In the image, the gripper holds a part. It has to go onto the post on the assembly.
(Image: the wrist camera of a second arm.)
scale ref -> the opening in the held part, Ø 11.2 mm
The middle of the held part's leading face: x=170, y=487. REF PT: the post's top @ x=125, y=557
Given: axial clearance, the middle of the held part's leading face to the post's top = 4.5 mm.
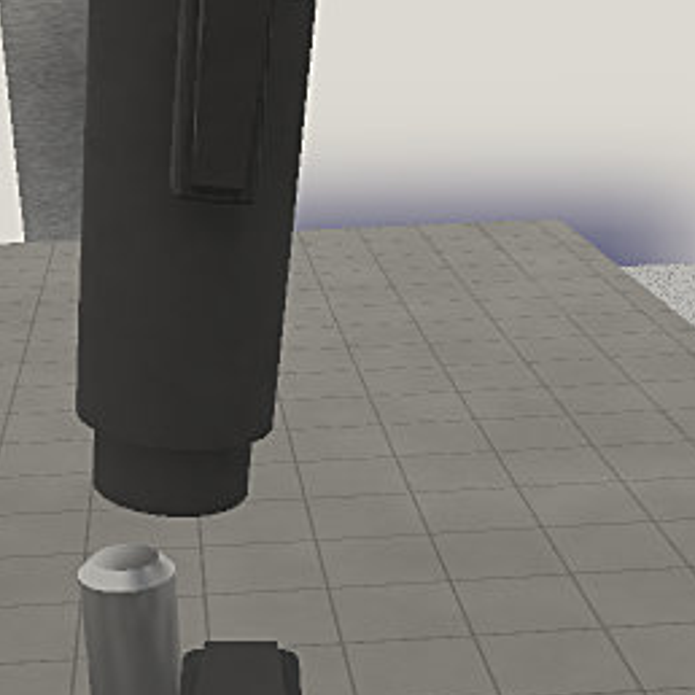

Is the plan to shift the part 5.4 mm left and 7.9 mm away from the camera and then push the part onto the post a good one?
No. That move goes the wrong way. Tilt the part's back end 7 deg left, pivoting on its bottom. Move the part 5.4 mm left and 7.9 mm towards the camera. Then guide it straight on.
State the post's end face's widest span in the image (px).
66
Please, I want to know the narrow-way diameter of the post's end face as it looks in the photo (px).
26
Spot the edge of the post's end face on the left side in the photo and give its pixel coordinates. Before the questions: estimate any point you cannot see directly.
x=92, y=559
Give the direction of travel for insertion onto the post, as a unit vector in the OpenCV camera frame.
[0.03, 0.87, 0.50]
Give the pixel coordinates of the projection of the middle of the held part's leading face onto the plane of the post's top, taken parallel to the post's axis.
x=172, y=525
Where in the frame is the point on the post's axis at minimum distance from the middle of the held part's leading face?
x=122, y=517
